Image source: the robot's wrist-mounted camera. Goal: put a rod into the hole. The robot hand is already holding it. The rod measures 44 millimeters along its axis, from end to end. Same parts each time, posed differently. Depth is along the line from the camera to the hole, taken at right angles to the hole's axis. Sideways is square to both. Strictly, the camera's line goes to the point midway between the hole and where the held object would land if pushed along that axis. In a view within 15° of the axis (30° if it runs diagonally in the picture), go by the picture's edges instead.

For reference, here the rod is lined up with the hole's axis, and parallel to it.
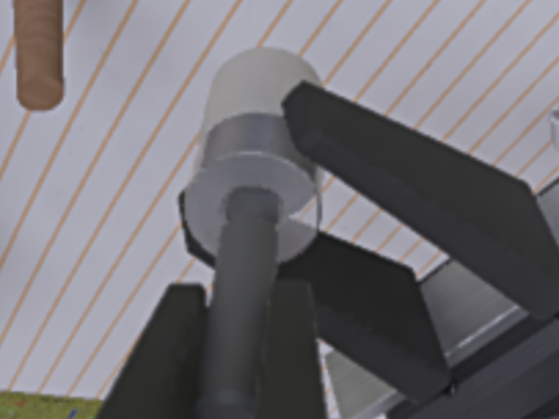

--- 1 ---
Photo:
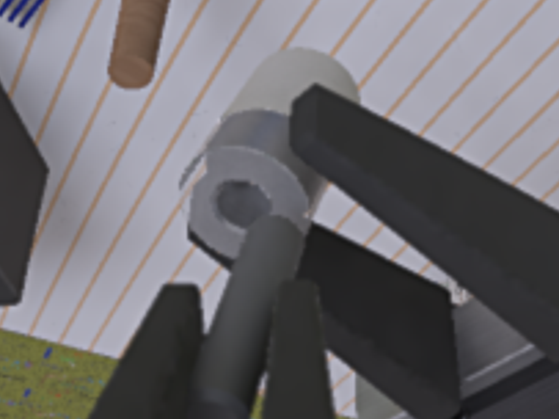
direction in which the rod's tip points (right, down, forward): [0.13, -0.66, 0.74]
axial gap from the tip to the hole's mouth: 6.6 mm

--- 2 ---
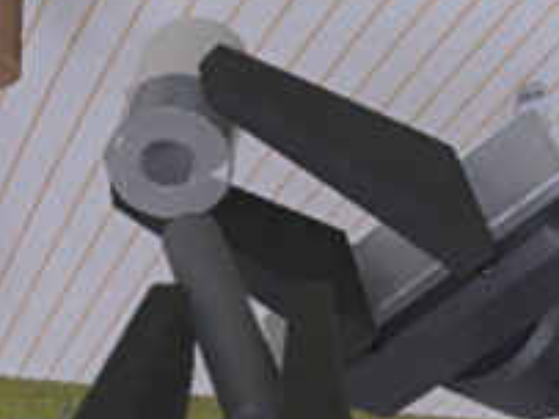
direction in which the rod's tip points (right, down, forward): [-0.36, -0.70, 0.61]
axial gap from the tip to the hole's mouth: 21.3 mm

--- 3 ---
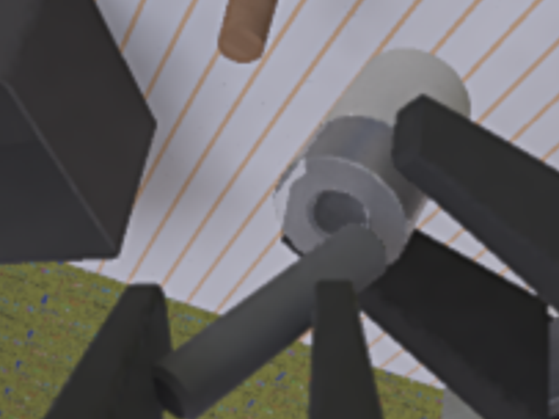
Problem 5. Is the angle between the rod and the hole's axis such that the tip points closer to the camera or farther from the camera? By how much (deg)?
closer, 11°
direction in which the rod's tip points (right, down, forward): [0.66, -0.55, 0.52]
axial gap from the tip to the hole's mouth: 6.0 mm

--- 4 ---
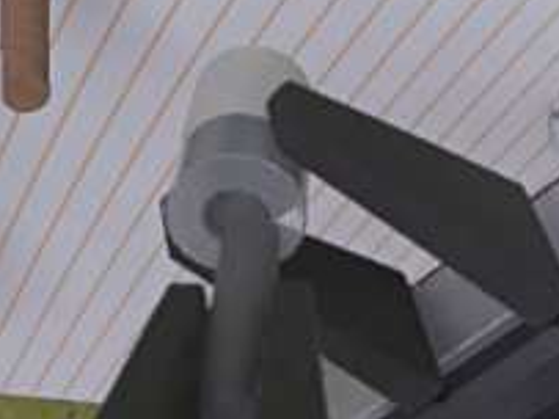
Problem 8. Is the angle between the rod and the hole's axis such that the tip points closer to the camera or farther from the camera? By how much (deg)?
0°
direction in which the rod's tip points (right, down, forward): [-0.01, -0.68, 0.74]
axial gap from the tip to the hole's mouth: 0.8 mm

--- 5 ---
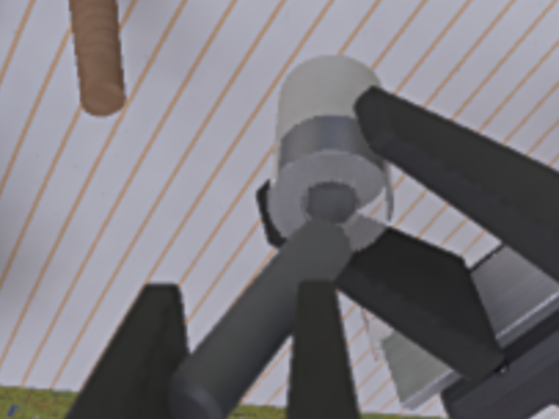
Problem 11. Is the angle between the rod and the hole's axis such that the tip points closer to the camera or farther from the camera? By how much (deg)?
closer, 2°
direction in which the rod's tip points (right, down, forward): [0.42, -0.62, 0.66]
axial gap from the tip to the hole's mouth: 24.3 mm

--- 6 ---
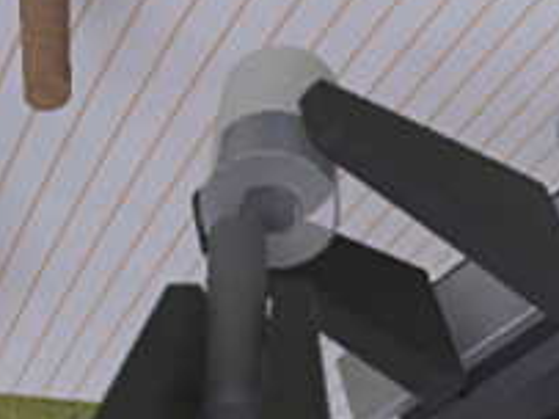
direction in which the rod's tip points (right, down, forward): [-0.10, -0.67, 0.73]
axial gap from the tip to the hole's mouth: 3.8 mm

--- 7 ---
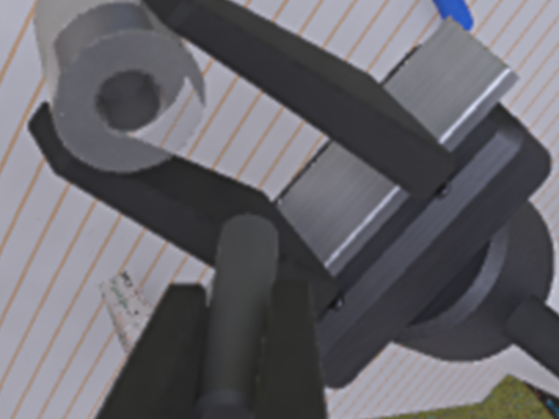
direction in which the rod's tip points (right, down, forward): [-0.03, -0.67, 0.74]
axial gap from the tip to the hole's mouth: 3.6 mm
